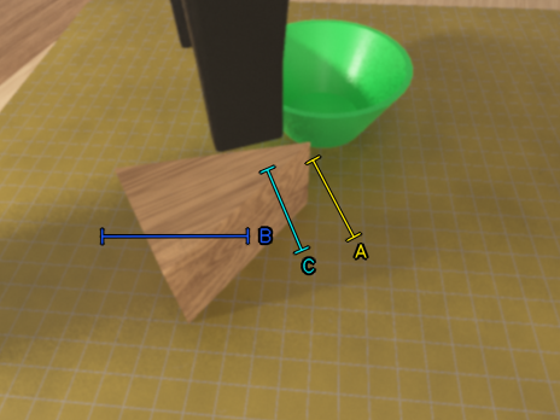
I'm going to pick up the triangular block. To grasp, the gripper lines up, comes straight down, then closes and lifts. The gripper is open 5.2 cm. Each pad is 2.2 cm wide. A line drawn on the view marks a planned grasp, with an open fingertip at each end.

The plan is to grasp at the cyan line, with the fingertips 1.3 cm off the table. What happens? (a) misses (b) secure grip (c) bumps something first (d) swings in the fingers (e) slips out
b
